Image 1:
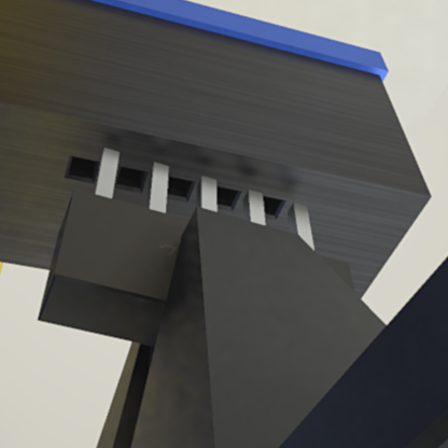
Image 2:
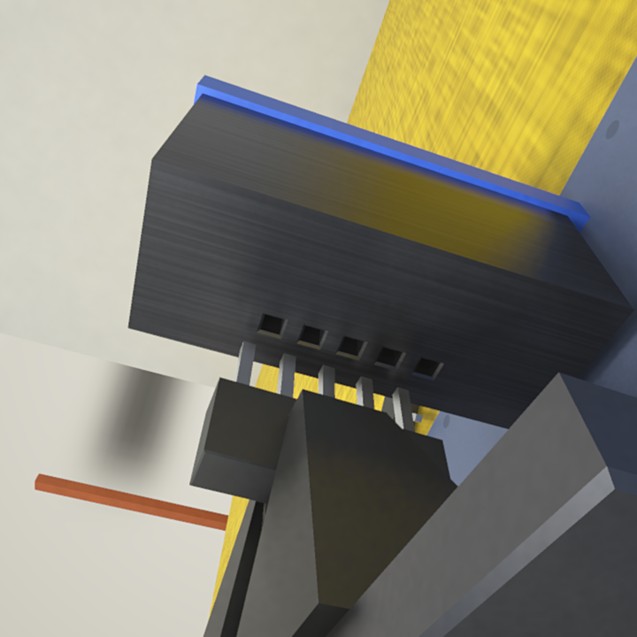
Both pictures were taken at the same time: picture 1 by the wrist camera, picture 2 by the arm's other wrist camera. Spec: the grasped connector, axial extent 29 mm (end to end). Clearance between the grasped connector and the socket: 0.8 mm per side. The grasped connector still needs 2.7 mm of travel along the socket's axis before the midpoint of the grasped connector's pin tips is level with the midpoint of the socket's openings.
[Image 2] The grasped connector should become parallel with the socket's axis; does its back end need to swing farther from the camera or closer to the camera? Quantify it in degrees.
1° closer
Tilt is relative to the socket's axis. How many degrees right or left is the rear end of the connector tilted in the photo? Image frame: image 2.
2° right.
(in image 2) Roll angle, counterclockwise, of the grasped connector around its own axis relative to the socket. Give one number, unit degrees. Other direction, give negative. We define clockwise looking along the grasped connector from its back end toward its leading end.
-4
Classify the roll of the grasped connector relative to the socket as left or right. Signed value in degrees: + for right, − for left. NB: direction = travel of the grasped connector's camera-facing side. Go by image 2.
4
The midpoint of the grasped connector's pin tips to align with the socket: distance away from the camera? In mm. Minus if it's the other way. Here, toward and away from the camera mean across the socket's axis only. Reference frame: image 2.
-3.6
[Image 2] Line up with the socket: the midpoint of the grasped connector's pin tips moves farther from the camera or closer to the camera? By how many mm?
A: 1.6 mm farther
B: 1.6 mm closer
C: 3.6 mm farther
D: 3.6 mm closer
D
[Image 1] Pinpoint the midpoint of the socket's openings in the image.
(177, 189)
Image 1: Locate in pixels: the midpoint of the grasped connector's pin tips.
(206, 183)
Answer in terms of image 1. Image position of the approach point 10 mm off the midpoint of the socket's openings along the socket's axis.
(177, 233)
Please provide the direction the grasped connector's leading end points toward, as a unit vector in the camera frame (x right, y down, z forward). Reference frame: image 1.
[-0.01, -0.59, 0.81]
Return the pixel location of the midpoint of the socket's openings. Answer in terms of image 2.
(351, 348)
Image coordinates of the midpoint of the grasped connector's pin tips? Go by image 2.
(326, 370)
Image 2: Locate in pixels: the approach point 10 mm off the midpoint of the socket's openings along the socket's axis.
(351, 383)
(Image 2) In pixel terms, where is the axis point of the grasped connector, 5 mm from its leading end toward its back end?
(326, 389)
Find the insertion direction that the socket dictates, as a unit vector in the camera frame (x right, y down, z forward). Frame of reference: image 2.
[0.04, -0.60, 0.80]
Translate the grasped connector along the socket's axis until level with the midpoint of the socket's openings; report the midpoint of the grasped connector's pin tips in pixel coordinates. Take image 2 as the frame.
(327, 361)
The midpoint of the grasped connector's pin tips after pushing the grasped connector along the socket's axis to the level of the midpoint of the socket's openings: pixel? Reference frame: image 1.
(206, 171)
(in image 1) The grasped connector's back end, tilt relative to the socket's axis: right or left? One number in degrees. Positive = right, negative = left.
-2
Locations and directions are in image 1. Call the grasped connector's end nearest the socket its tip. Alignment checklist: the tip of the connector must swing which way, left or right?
left
